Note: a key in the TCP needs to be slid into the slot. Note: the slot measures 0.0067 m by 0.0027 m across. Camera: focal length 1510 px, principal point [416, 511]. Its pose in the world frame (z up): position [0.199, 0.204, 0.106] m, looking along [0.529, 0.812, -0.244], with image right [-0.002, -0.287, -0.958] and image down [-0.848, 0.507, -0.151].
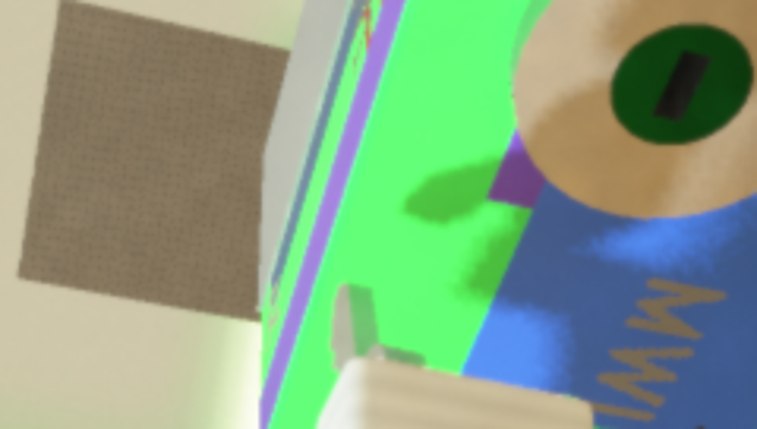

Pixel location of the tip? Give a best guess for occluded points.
[348, 296]
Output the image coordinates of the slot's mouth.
[681, 86]
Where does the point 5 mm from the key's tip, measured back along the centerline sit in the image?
[351, 327]
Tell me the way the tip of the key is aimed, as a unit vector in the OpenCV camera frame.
[-0.09, -0.63, 0.77]
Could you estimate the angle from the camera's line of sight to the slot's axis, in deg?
37
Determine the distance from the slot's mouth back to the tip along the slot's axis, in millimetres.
8.3
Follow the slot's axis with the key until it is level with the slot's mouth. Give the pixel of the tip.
[346, 235]
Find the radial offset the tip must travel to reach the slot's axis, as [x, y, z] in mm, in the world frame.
[3.1, -22.8, -23.4]
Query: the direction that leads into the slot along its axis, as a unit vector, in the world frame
[0.99, 0.14, 0.00]
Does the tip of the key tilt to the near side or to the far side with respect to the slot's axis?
far side
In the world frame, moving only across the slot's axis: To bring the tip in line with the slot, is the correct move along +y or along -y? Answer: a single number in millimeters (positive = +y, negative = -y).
-22.8
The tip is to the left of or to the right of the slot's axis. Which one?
left
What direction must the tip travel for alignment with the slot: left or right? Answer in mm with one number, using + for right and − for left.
30.9
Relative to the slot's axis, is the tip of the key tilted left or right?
left
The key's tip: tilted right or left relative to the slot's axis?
left
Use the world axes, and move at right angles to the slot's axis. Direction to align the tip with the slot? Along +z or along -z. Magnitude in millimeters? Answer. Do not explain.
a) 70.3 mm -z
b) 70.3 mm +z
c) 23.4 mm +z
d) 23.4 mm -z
d
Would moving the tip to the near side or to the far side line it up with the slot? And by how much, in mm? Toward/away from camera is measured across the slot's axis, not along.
11.0 mm to the near side
